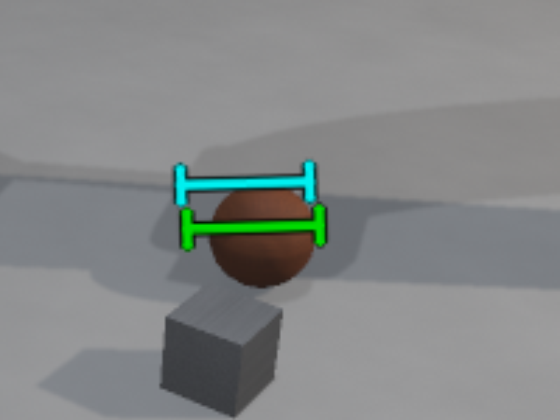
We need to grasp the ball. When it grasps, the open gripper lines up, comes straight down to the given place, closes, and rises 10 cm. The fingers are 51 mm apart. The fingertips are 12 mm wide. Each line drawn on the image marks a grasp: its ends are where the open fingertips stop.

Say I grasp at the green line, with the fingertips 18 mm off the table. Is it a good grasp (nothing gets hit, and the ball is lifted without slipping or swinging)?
Yes.
